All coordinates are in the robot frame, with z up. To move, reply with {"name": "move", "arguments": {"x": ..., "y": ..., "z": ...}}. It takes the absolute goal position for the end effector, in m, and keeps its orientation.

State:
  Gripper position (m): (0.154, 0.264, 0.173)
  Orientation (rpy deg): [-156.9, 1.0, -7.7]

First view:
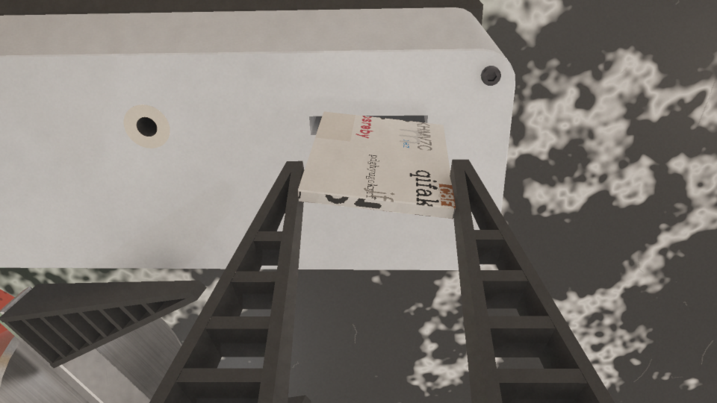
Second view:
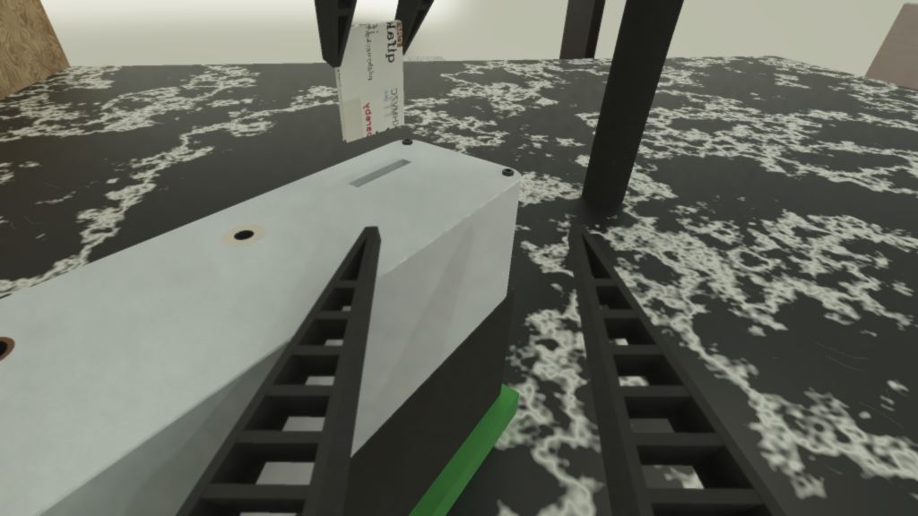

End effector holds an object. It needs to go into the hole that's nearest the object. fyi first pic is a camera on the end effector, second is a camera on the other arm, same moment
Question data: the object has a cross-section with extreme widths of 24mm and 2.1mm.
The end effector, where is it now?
(0.154, 0.264, 0.173)

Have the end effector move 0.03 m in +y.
{"name": "move", "arguments": {"x": 0.154, "y": 0.294, "z": 0.173}}
